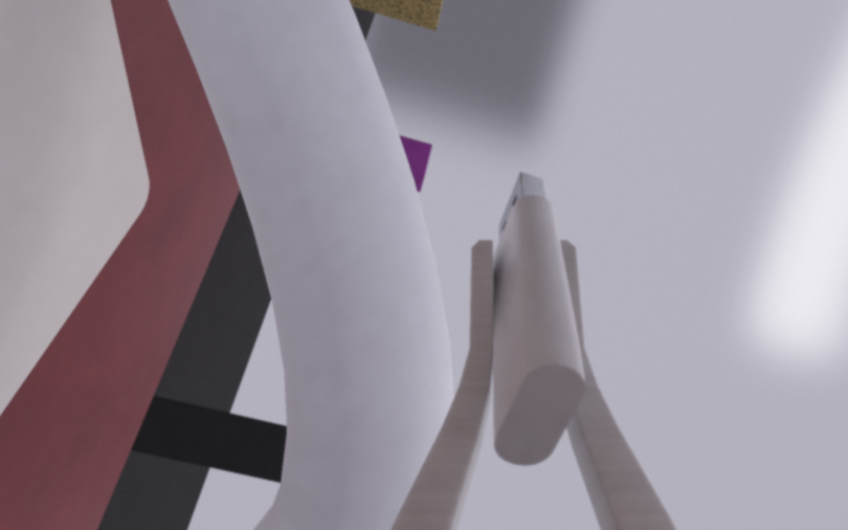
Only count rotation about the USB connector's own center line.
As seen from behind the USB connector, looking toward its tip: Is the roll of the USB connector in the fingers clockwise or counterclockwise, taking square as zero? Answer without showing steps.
clockwise
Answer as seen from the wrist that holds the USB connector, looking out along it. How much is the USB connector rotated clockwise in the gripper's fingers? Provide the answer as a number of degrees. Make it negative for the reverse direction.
19
